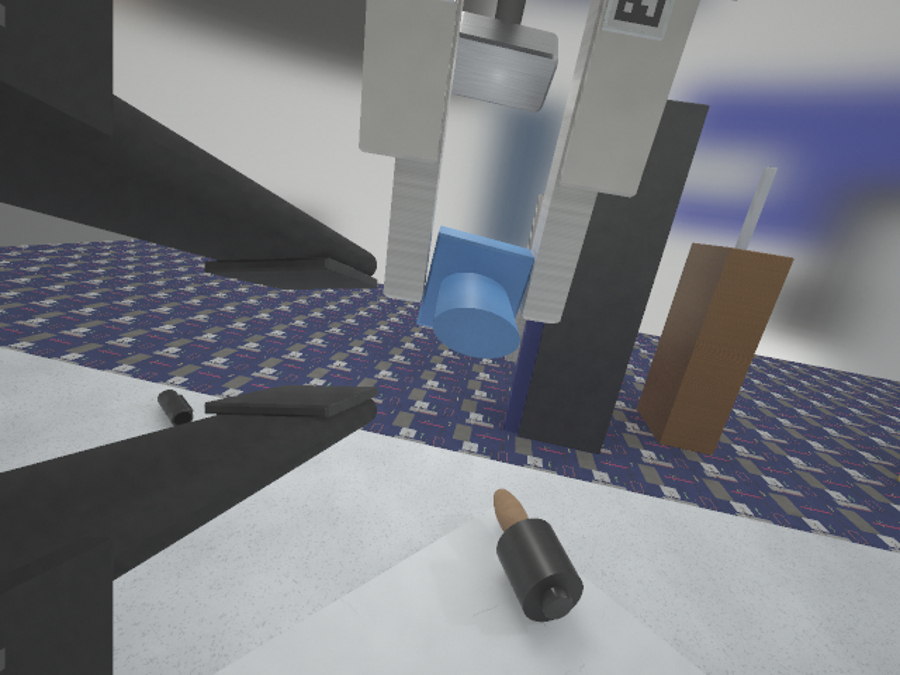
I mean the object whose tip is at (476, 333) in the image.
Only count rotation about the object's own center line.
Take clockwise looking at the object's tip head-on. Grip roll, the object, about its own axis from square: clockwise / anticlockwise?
clockwise
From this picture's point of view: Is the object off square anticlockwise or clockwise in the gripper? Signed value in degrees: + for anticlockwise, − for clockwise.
-6
